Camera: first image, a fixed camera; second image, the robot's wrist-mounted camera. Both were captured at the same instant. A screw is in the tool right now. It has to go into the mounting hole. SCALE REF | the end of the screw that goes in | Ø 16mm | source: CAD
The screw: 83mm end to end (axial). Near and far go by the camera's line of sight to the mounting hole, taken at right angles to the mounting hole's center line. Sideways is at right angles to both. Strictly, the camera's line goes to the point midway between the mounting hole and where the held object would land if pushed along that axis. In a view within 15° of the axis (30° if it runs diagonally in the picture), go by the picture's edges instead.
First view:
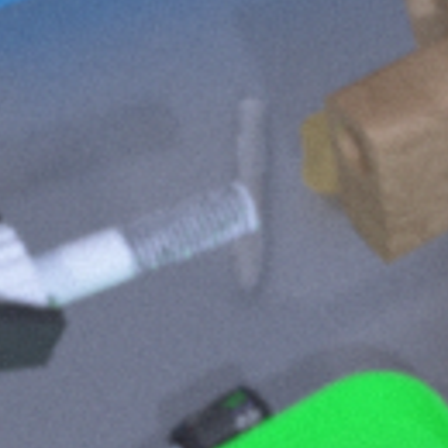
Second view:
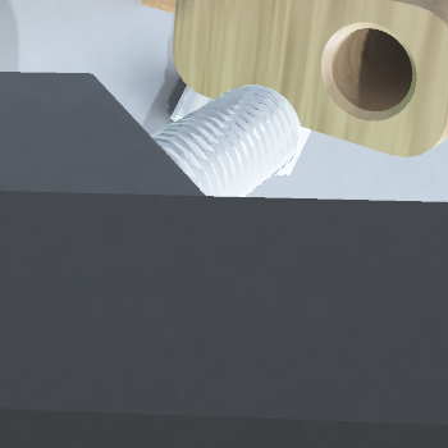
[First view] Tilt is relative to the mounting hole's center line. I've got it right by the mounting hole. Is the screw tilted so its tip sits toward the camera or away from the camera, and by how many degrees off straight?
Tip away from the camera, 3°
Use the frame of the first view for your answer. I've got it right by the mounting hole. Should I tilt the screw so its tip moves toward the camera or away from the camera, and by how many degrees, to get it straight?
Tip toward the camera, 3°
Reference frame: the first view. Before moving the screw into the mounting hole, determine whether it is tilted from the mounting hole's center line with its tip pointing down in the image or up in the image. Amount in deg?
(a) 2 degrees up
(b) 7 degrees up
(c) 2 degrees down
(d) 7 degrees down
d
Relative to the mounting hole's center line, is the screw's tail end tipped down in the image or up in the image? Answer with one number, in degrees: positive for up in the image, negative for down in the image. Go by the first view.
7
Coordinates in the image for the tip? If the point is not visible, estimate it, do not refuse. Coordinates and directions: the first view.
(245, 206)
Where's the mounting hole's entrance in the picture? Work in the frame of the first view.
(353, 149)
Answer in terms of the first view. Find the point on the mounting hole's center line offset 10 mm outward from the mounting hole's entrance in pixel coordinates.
(325, 164)
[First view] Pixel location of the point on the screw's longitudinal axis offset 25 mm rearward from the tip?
(167, 235)
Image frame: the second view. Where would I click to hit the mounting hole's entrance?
(367, 72)
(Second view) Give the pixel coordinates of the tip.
(258, 128)
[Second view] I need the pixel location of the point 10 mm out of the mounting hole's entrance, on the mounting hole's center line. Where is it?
(340, 85)
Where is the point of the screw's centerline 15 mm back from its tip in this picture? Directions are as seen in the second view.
(218, 154)
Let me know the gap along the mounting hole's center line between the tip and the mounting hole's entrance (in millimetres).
37.8
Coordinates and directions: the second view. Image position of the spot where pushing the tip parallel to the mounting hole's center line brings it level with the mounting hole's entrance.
(367, 72)
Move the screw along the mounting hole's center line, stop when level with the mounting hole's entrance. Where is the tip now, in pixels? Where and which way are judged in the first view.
(353, 149)
